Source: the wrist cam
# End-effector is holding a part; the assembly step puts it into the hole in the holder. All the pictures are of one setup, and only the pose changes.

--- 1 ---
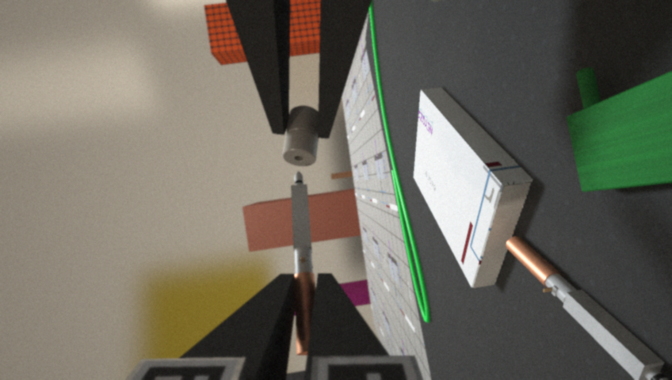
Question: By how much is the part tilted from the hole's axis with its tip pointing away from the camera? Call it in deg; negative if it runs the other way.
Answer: 12

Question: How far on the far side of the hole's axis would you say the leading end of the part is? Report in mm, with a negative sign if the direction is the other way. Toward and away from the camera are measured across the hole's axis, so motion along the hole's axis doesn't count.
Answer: 3.8

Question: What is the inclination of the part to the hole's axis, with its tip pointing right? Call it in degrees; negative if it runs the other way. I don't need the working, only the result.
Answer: -9

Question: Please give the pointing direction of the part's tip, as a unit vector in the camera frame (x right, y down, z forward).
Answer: [-0.11, -0.82, 0.56]

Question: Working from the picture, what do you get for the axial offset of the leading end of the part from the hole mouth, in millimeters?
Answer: 4.7 mm

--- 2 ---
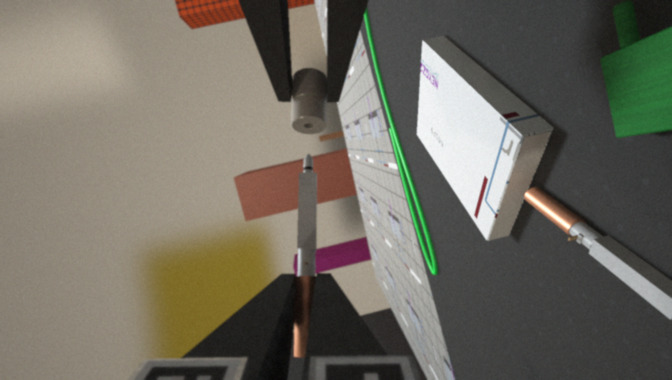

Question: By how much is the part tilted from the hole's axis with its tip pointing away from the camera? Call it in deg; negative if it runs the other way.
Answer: 0

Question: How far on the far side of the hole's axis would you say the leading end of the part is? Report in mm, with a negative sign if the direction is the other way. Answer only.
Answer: 0.0

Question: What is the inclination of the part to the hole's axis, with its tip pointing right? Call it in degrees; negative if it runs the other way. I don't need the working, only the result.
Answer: 0

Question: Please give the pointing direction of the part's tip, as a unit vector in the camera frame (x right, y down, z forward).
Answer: [-0.01, -0.95, 0.31]

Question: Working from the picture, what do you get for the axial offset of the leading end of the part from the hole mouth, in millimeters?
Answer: 12.9 mm

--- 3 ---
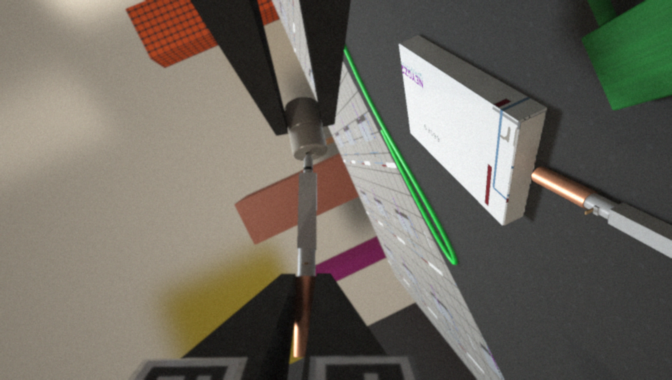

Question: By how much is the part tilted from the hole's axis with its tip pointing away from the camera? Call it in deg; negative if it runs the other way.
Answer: -1

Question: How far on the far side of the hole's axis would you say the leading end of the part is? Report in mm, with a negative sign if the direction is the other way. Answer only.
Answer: -5.3

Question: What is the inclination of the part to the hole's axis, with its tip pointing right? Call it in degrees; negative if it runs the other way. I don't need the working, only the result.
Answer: 11

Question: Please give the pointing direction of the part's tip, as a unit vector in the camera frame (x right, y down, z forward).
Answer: [-0.01, -0.95, 0.31]

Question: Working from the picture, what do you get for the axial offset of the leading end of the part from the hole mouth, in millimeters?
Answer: 3.0 mm

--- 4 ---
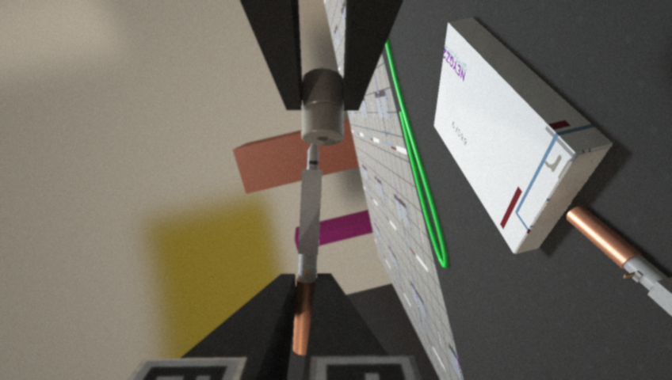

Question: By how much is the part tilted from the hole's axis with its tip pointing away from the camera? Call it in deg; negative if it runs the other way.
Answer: -17

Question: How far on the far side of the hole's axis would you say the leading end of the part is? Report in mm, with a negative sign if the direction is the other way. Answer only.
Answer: -2.5

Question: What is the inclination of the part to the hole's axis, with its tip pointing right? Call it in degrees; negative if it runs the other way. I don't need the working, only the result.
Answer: 3

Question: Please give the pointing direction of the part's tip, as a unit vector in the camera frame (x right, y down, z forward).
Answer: [0.05, -1.00, -0.07]

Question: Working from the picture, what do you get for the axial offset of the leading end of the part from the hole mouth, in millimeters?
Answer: 2.9 mm
